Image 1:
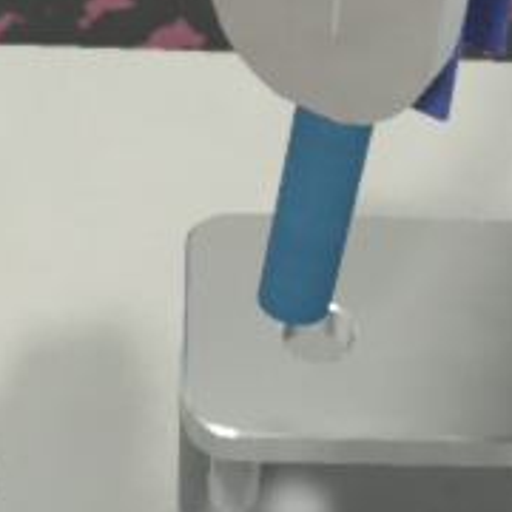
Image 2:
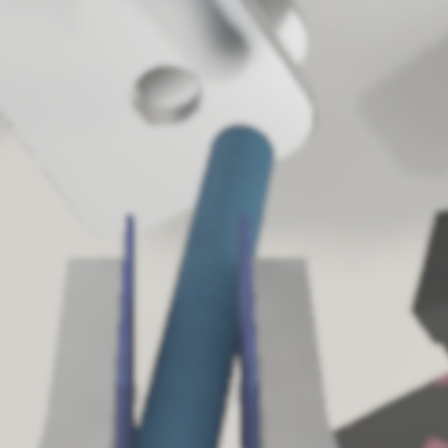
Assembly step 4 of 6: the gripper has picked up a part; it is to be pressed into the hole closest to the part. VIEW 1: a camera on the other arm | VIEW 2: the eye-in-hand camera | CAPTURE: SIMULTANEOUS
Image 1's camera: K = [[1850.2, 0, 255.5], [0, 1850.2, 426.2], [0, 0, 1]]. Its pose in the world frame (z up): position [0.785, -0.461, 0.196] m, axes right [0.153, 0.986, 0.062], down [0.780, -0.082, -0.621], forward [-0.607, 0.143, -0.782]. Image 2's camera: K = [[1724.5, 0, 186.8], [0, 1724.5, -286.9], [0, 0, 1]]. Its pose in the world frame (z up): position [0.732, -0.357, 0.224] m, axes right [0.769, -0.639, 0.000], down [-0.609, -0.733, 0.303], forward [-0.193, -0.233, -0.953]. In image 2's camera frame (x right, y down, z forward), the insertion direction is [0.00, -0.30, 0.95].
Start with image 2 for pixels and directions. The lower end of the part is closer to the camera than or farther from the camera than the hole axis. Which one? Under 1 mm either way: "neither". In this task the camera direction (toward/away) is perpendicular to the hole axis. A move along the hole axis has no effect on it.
neither
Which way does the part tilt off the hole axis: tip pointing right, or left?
Right
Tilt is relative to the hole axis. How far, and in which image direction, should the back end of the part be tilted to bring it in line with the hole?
8° to the right
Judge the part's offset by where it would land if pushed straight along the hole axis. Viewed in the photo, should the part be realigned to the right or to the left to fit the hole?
Left
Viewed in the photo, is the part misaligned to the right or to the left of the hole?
Right
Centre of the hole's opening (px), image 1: [318, 332]
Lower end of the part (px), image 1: [293, 300]
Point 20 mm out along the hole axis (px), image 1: [338, 183]
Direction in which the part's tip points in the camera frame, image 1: [-0.15, 0.70, 0.70]
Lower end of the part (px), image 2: [242, 152]
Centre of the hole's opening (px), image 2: [167, 96]
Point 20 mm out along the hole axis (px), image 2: [165, 204]
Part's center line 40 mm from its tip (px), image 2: [182, 421]
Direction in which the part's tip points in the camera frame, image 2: [0.15, -0.28, 0.95]
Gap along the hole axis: 12 mm
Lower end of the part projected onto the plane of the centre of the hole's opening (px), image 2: [238, 92]
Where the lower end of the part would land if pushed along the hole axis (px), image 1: [284, 384]
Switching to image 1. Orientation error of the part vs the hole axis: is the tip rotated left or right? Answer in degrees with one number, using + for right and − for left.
-4
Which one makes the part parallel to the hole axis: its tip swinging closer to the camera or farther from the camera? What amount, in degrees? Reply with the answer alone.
Farther, 7°
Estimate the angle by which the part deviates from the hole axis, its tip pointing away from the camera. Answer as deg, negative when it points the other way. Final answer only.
-7
